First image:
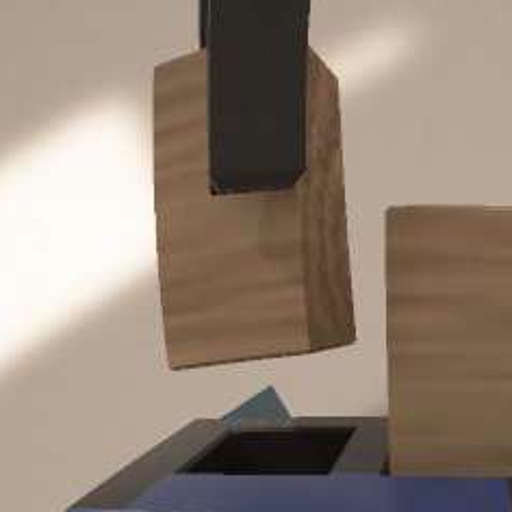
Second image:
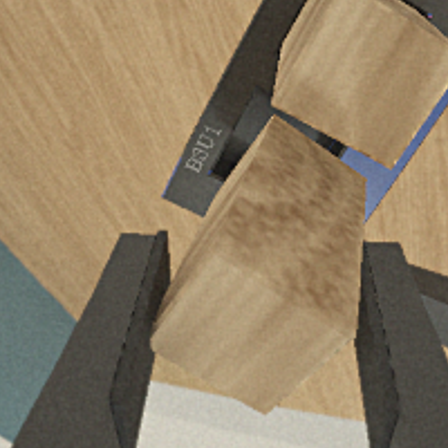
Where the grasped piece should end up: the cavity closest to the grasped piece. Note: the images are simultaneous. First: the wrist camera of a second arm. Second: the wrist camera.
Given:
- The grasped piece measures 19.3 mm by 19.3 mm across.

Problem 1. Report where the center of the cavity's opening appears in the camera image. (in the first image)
[271, 447]
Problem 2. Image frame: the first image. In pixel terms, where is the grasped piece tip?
[268, 355]
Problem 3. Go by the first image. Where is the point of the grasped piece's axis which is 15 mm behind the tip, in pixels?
[258, 244]
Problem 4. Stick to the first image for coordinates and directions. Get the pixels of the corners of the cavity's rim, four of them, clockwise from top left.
[177, 472], [232, 428], [353, 427], [324, 473]
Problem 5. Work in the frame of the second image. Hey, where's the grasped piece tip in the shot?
[289, 185]
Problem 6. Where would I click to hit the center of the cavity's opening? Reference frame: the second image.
[279, 155]
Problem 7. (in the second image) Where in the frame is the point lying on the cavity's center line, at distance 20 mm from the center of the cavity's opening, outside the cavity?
[274, 202]
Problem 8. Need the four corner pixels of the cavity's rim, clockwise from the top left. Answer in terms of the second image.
[257, 88], [350, 138], [299, 217], [211, 173]
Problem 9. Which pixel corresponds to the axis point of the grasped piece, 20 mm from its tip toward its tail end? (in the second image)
[271, 246]
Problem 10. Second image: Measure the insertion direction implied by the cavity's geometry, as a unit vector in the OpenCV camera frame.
[0.06, -0.53, 0.85]
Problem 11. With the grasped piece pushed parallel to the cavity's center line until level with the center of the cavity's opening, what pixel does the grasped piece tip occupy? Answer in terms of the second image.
[291, 155]
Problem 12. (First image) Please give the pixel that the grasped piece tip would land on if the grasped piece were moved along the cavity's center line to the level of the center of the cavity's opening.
[276, 452]
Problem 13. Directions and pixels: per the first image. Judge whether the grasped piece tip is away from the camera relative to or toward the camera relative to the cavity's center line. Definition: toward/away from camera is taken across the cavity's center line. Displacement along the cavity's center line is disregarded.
Toward
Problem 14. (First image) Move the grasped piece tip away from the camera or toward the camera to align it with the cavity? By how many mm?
2 mm away
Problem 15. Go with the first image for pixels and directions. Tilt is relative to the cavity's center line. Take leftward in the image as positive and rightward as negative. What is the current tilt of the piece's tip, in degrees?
-3°
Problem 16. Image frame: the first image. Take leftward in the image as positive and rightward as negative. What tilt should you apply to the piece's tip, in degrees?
3°
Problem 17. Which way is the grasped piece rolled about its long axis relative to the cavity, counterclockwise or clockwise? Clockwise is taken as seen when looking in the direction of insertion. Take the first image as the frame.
Clockwise
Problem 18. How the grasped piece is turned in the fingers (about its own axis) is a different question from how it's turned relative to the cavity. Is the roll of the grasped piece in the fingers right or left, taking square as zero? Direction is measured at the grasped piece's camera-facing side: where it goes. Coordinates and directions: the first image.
Left
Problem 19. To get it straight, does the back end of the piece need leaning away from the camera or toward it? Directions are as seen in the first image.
Toward the camera
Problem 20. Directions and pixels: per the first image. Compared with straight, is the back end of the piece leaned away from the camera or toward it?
Away from the camera
